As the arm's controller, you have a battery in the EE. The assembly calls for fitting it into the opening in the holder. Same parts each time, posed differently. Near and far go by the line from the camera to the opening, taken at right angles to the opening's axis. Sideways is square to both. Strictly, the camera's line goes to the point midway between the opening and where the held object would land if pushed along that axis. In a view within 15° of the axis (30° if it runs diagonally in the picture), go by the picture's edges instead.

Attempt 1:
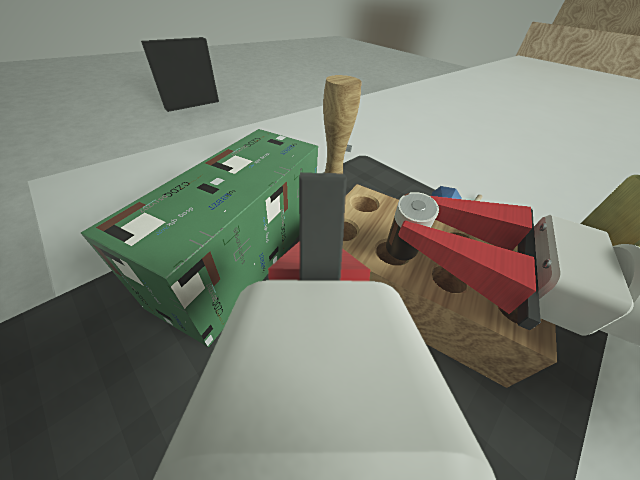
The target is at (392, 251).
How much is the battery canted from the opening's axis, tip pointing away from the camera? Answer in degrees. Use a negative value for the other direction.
+11.9
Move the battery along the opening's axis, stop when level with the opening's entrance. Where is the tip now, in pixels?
(399, 252)
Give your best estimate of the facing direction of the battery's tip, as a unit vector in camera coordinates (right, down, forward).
[0.05, 0.56, 0.83]

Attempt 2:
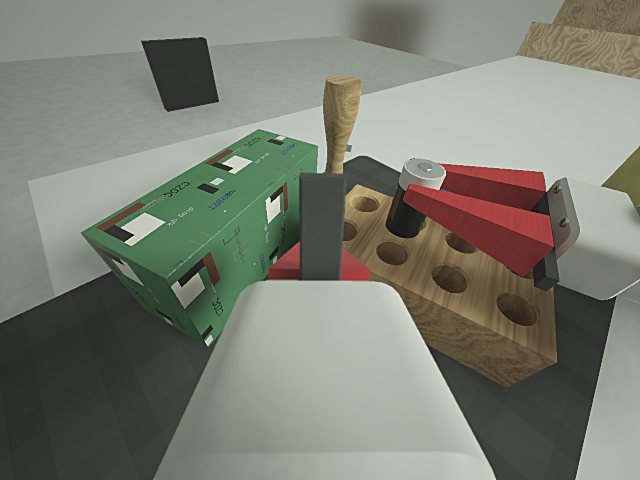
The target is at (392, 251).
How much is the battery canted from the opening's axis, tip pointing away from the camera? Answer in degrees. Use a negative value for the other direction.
0.0
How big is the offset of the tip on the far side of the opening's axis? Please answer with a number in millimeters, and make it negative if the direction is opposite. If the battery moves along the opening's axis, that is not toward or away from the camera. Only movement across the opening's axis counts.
0.0
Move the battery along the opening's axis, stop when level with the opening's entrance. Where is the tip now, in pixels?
(392, 251)
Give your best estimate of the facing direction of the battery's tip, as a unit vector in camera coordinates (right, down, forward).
[-0.06, 0.70, 0.71]

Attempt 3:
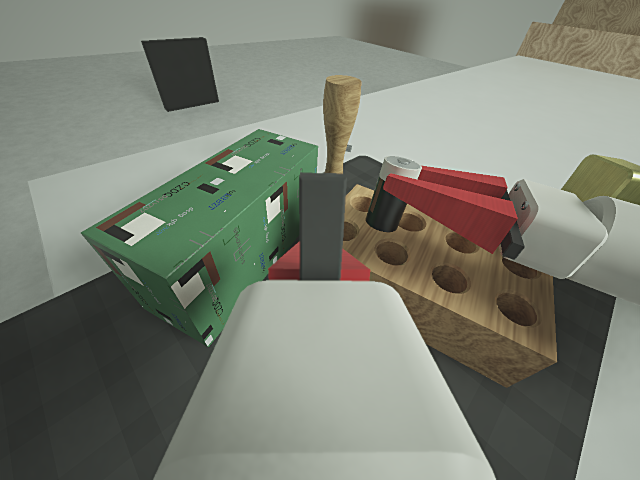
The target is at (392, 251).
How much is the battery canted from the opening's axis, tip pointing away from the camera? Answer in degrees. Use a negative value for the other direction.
-11.6
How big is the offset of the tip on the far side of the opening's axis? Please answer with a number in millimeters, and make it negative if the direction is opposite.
+2.3
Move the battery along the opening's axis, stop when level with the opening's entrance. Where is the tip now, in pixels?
(375, 243)
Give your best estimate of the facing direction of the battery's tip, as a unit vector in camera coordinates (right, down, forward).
[-0.17, 0.80, 0.57]

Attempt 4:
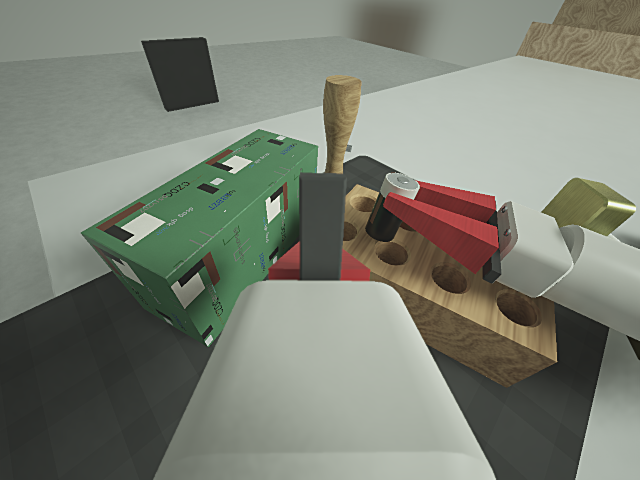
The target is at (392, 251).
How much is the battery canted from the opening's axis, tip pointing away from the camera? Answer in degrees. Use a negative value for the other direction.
-7.5
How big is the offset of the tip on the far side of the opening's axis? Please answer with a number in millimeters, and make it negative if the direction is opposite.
+10.8
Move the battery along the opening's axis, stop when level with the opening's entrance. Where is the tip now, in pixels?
(377, 237)
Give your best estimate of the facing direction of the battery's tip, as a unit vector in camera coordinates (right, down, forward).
[-0.20, 0.74, 0.64]

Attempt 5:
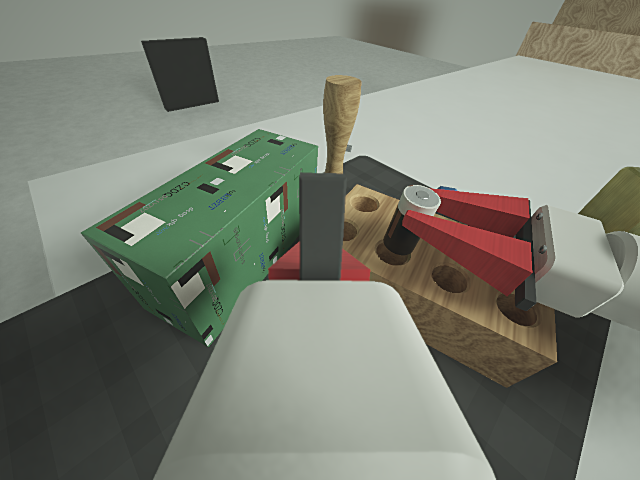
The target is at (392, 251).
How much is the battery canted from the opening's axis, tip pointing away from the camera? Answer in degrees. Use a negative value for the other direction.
+0.3
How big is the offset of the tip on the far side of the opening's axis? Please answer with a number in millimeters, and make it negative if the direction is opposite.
+5.1
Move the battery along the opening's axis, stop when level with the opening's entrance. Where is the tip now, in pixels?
(396, 248)
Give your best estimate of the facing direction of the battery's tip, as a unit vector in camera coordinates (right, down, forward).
[-0.11, 0.67, 0.73]

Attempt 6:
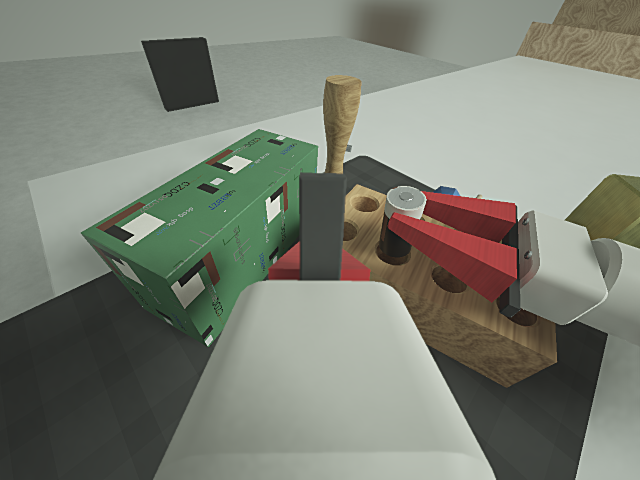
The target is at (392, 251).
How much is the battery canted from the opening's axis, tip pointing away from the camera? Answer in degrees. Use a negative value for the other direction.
+5.3
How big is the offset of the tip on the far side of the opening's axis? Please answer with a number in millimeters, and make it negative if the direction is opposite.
+0.2
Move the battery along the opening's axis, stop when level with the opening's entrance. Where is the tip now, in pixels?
(392, 251)
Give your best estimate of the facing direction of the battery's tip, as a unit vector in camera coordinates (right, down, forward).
[0.06, 0.66, 0.74]

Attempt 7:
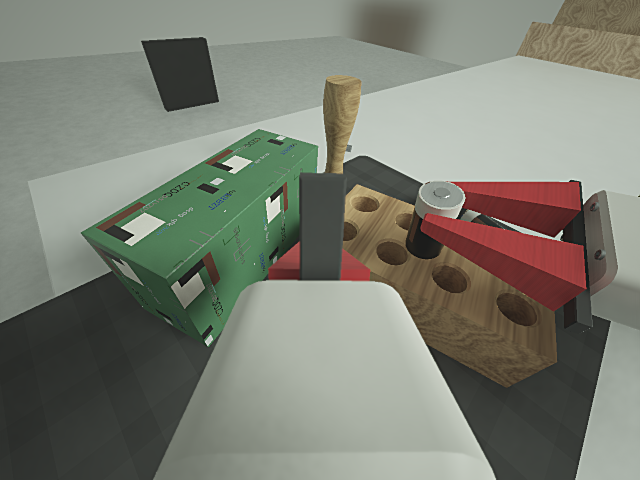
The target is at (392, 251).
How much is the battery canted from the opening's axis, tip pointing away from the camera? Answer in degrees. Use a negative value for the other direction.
+8.7
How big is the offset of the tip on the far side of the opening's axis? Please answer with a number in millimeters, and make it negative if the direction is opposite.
-4.6
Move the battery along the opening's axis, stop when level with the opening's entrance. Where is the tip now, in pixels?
(413, 264)
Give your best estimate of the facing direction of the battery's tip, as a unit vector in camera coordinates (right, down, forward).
[0.09, 0.63, 0.77]

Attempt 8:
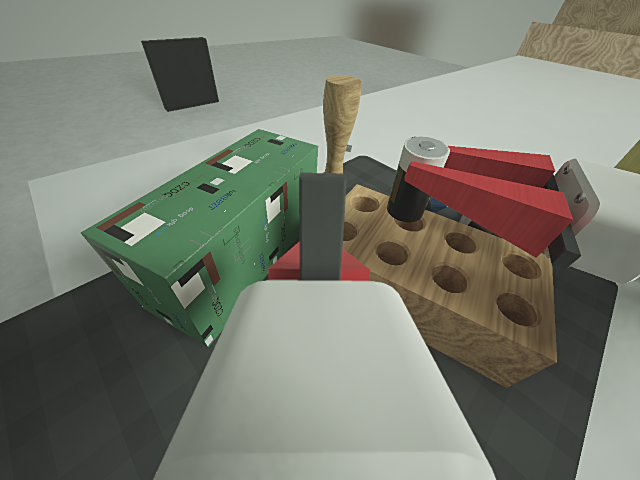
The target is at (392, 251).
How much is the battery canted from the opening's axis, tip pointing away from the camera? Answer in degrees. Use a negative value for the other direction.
+3.9
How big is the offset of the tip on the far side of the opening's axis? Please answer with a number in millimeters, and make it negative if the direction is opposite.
+1.1
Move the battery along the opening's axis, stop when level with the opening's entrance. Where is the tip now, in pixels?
(389, 249)
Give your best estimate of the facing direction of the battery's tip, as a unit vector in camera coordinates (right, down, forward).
[-0.02, 0.66, 0.75]
